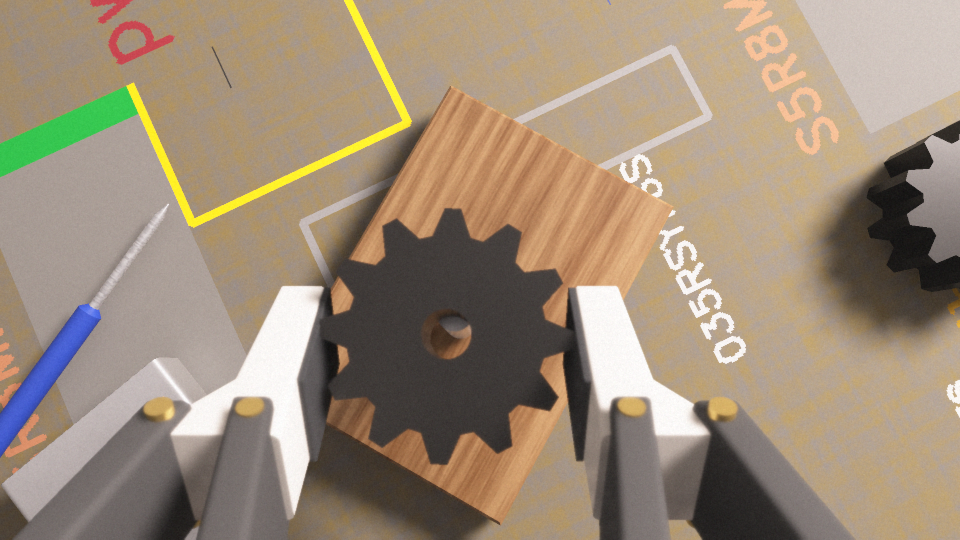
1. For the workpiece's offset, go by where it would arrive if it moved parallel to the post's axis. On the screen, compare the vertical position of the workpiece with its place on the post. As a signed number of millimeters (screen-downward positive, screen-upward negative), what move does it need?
-5.9 mm
